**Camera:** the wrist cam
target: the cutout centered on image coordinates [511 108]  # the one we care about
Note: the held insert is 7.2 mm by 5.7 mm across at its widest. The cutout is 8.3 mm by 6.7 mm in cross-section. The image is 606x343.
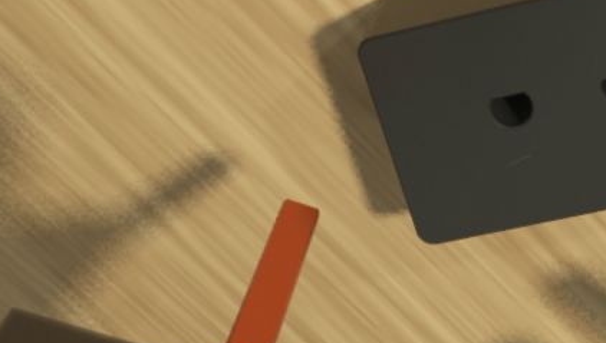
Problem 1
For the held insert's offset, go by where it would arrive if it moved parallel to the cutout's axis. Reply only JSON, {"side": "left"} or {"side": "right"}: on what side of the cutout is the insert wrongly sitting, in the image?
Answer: {"side": "left"}
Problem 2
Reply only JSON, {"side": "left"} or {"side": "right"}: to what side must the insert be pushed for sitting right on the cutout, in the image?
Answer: {"side": "right"}
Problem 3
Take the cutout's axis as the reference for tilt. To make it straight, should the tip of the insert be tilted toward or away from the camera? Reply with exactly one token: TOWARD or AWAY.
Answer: AWAY
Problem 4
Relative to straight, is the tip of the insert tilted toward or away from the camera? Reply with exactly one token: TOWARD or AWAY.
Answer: TOWARD
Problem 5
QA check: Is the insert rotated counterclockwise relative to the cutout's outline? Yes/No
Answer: No
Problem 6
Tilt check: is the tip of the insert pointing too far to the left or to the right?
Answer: left
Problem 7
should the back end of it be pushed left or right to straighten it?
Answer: left
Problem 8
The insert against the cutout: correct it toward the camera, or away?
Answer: toward the camera
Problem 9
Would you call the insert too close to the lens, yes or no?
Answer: No
